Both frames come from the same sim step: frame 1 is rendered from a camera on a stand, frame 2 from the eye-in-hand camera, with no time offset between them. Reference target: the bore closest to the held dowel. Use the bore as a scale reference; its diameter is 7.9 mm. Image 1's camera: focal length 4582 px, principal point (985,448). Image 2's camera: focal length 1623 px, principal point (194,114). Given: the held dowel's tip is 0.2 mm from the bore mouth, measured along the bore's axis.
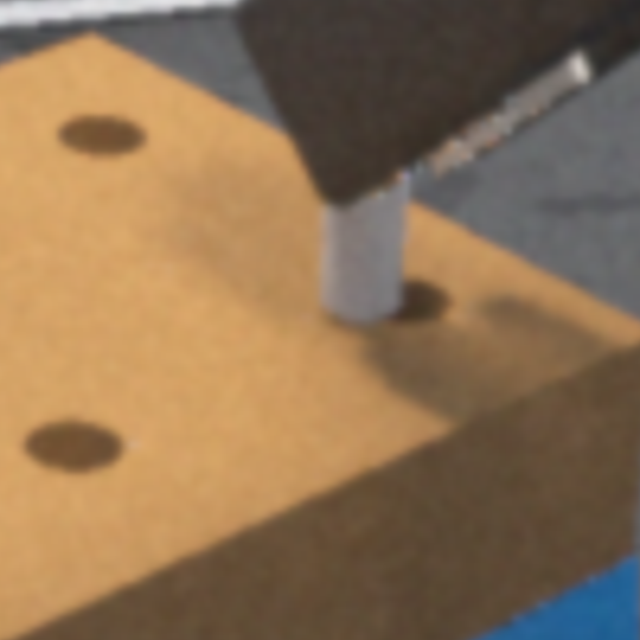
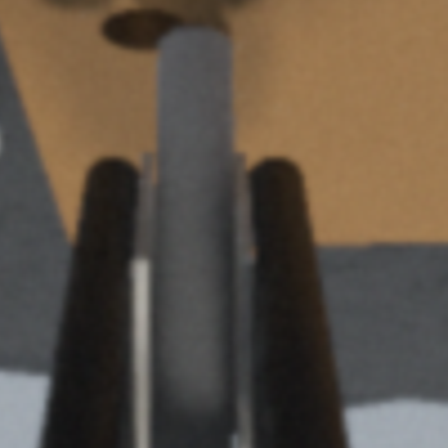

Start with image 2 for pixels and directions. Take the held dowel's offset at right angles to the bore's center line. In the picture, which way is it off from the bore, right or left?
right
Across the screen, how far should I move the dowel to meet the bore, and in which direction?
4.7 mm to the left
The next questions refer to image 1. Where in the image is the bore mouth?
(406,300)
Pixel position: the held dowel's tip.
(358,310)
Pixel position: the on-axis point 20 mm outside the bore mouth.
(423,88)
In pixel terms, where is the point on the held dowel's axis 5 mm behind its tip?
(362,258)
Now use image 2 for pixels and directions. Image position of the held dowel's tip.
(195,36)
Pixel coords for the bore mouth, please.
(143,30)
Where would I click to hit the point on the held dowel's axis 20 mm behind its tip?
(194,244)
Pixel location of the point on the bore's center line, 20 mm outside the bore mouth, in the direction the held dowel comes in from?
(140,239)
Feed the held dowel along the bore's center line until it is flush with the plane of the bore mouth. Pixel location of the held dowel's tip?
(195,35)
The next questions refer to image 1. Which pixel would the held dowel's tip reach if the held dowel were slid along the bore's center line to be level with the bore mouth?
(358,311)
